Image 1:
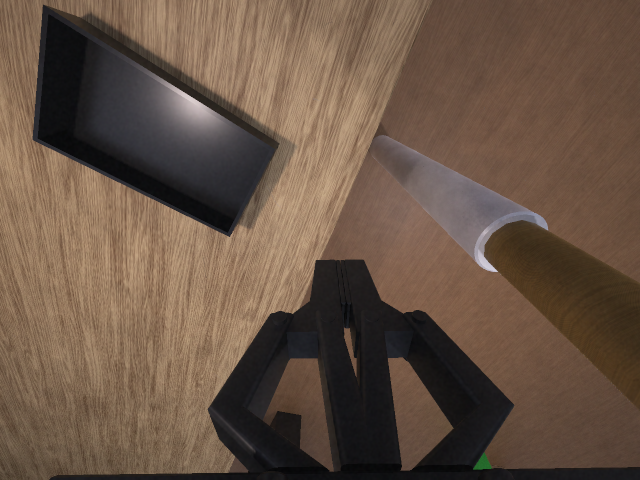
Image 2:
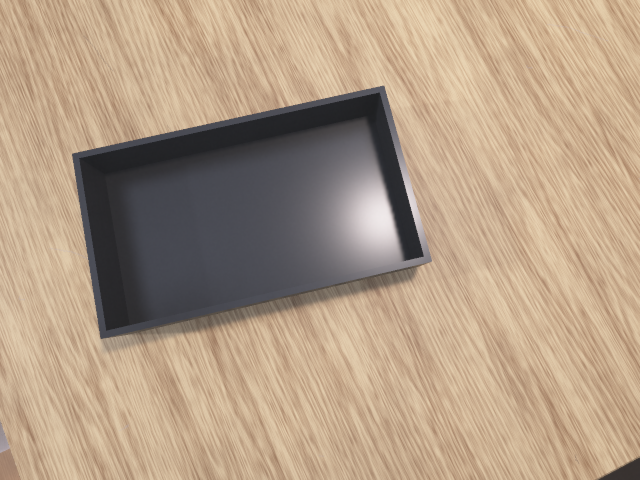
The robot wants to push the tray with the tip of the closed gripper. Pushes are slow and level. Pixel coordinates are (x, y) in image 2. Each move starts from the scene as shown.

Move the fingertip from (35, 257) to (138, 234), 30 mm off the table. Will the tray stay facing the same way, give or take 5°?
Yes.

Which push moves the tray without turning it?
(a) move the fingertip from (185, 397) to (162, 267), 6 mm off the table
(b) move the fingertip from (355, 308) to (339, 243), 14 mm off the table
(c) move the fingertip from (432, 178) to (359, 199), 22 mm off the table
(c)

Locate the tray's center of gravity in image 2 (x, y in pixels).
(254, 214)
